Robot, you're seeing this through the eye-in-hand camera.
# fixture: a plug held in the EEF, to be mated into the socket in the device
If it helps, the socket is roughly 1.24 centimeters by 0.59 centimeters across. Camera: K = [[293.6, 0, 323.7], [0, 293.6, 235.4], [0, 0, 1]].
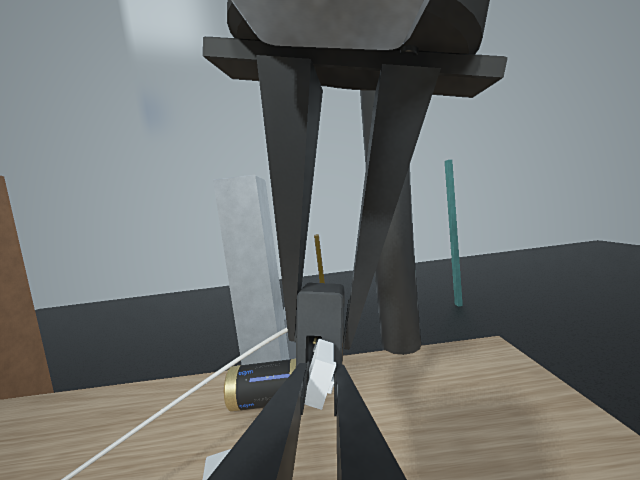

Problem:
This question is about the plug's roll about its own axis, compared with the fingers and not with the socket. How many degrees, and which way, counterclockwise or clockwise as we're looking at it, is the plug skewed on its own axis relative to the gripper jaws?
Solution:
15.8 degrees clockwise
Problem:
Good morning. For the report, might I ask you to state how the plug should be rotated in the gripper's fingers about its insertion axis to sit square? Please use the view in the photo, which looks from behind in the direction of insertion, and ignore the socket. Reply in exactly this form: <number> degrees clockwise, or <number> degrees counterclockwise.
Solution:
15.8 degrees counterclockwise
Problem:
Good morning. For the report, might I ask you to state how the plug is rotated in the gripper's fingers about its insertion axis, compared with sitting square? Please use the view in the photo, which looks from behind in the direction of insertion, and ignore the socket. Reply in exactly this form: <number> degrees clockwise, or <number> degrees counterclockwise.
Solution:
15.8 degrees clockwise
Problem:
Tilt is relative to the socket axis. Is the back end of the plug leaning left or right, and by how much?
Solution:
Right, 3.7°
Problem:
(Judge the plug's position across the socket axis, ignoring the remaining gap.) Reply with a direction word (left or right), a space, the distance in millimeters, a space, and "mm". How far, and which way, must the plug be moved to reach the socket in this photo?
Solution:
left 3.0 mm
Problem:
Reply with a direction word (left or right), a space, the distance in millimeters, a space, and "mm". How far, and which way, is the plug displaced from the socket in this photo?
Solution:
right 3.0 mm
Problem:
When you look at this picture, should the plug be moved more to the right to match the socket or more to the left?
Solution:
left
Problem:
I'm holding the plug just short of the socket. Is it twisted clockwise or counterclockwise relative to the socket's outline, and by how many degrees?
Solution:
Clockwise, 15.8 degrees.
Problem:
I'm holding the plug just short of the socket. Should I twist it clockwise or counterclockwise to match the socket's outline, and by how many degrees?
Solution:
Counterclockwise, 15.8 degrees.
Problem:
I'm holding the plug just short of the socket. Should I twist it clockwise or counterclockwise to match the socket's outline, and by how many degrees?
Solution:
Counterclockwise, 15.8 degrees.
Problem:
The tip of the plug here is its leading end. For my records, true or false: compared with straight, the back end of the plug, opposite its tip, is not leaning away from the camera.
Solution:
True
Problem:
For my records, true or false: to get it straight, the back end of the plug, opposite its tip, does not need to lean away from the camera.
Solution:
False
